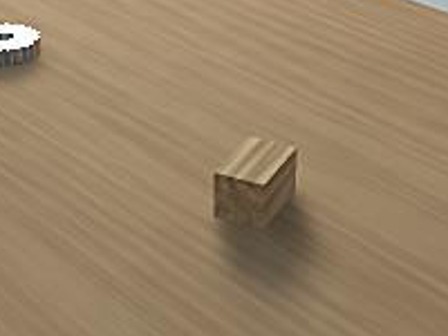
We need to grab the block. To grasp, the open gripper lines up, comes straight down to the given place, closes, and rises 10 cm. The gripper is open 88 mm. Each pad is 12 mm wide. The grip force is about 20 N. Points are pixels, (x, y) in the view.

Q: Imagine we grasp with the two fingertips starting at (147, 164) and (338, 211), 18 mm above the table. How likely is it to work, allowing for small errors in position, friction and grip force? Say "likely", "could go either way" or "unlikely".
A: likely
